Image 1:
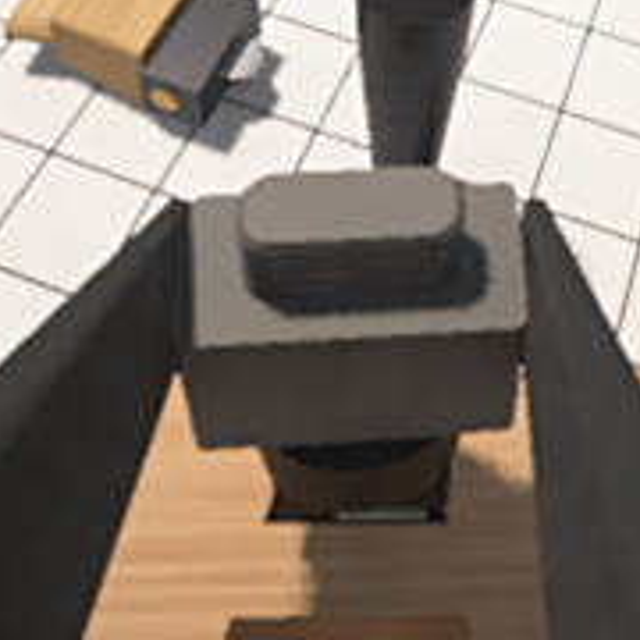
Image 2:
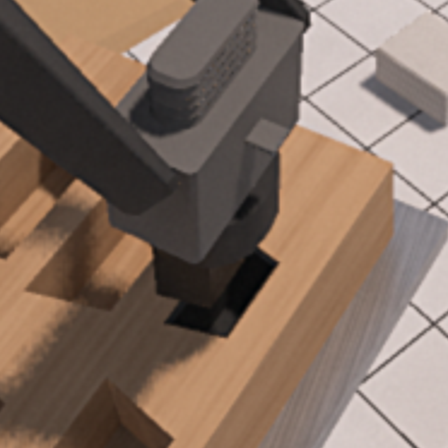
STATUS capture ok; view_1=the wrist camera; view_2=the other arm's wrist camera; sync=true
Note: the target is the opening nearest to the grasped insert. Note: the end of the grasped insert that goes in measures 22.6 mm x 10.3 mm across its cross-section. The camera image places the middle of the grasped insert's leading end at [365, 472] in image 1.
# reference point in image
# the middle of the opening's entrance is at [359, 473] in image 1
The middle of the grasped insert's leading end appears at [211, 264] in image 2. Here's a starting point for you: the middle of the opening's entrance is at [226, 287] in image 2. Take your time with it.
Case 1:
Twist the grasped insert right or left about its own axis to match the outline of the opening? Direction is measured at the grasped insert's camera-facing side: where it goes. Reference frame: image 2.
left
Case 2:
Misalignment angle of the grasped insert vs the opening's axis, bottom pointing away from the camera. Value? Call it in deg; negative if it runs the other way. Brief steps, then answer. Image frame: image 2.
Bottom at [211, 264]
50 mm back along its center line: [205, 85]
If it were straight, that would be at [177, 85]
The difference has a component of 4.5 px towards the camera
At about 4.5 px/mm, that's 4.5 / 4.5 = 1.0 mm
Its top leans asin(1.0 / 50) = 1° that way, so its bottom points away from the camera
=> 1
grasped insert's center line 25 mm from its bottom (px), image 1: [360, 381]
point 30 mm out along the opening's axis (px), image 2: [210, 191]
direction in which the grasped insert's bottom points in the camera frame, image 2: [-0.03, 0.67, 0.74]
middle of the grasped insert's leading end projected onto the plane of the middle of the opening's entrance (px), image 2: [215, 285]
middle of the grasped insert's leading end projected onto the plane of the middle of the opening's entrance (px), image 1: [364, 490]
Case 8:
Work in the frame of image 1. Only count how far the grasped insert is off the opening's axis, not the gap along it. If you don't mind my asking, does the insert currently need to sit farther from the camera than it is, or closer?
farther
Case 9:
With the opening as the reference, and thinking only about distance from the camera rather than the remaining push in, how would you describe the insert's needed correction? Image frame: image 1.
Further from the camera
